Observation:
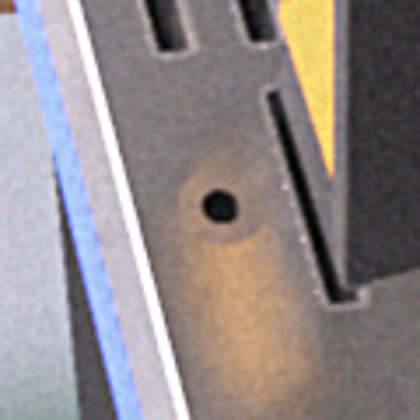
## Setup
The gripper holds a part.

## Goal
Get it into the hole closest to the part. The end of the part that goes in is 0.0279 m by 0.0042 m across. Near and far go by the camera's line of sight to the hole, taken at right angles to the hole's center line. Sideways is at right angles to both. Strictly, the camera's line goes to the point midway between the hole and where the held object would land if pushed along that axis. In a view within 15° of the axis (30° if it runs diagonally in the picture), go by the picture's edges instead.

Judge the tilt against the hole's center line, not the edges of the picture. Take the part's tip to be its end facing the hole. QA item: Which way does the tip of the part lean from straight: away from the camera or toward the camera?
The tip leans 3° toward the camera.
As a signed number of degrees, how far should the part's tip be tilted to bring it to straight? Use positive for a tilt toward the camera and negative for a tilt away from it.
-3°
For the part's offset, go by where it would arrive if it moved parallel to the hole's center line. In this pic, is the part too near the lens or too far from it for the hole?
Too near
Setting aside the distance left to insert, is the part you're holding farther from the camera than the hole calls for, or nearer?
Nearer
